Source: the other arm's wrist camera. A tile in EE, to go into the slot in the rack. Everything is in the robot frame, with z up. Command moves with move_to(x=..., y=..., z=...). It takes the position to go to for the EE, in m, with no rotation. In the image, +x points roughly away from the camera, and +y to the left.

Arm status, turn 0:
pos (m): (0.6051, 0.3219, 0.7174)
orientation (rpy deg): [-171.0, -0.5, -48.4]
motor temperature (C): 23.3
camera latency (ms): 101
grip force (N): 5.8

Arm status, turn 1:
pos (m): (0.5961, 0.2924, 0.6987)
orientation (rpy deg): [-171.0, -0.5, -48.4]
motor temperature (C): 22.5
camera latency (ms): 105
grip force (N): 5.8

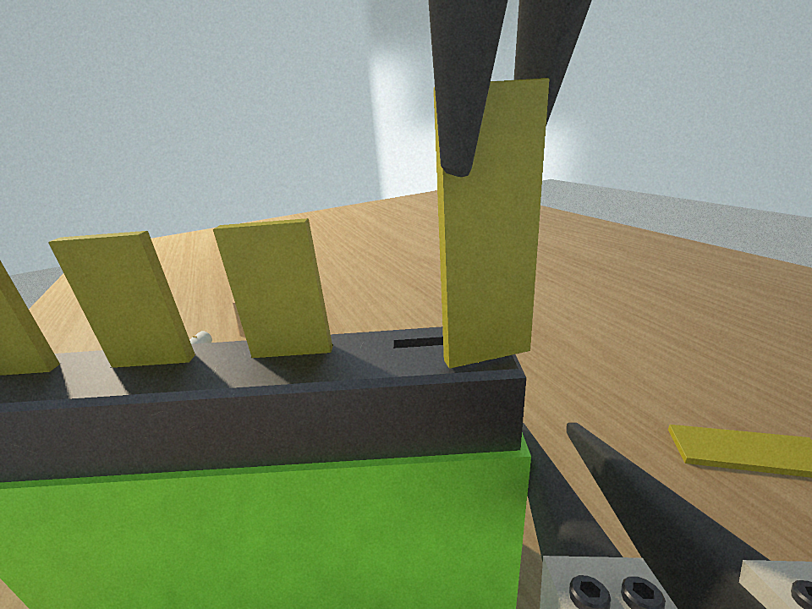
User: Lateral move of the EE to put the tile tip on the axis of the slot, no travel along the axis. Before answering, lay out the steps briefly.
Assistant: Now at (0.5961, 0.2924, 0.6987)
Move by (0.0103, 0.0132, 0.0000)
x: 0.5961 + 0.0103 = 0.6064
y: 0.2924 + 0.0132 = 0.3056
z: 0.6987 + 0.0000 = 0.6987
So: move_to(x=0.6064, y=0.3056, z=0.6987)
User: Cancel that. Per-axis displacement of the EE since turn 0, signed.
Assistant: (-0.0090, -0.0295, -0.0187)
